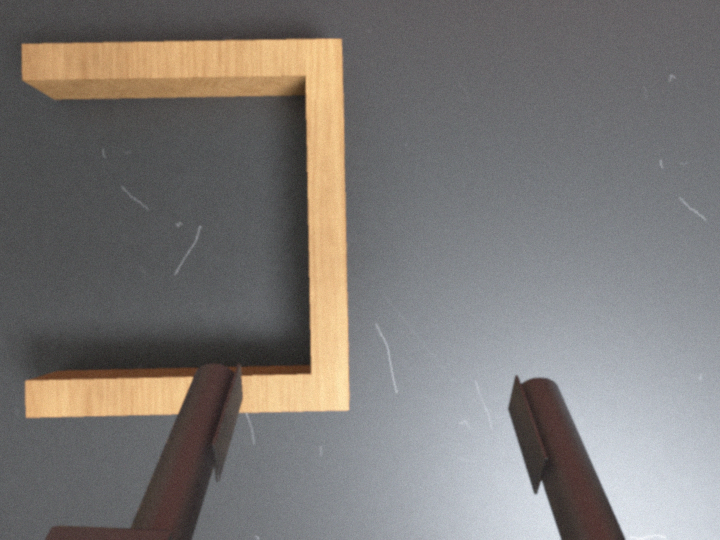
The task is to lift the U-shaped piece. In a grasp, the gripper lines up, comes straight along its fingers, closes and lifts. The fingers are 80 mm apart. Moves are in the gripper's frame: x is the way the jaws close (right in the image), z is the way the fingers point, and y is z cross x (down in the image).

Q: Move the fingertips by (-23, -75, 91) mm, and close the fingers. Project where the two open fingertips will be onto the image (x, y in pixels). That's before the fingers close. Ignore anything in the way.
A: (216, 60) and (431, 70)

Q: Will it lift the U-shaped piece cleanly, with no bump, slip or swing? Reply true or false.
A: false
